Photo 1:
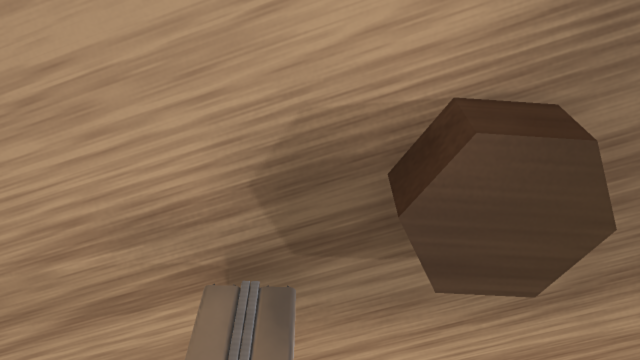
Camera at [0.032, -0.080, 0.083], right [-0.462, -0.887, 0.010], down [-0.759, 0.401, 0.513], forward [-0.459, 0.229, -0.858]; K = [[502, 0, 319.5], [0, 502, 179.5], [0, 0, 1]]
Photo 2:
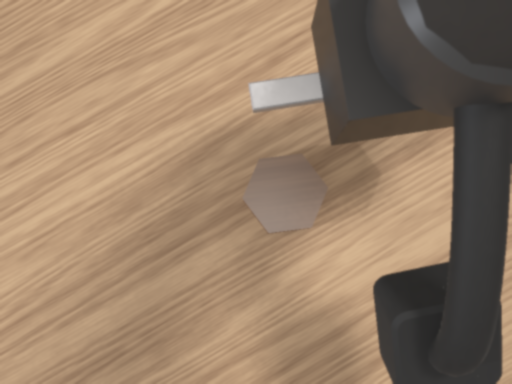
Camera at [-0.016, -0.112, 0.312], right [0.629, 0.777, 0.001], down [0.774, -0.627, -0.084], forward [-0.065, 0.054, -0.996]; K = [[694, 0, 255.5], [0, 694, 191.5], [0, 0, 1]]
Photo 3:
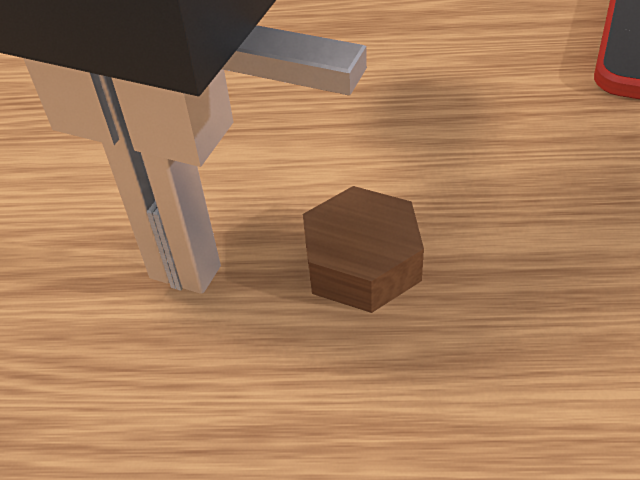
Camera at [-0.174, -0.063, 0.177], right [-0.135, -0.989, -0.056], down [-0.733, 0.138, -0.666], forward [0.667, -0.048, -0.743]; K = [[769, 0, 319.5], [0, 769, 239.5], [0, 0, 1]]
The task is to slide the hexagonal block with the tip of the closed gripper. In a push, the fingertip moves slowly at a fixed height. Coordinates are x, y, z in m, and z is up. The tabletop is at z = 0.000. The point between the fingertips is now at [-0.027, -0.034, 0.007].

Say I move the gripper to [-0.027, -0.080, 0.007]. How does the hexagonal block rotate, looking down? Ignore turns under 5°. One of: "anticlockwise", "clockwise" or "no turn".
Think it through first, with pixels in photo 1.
The push goes from [251, 301] to [463, 212].
In photo 1, it goes mostly right.
The center of mass is at [495, 200].
The push's line passes through the center of mass.
Pushing right, through the center of mass, slides it with almost no turn.
Answer: no turn
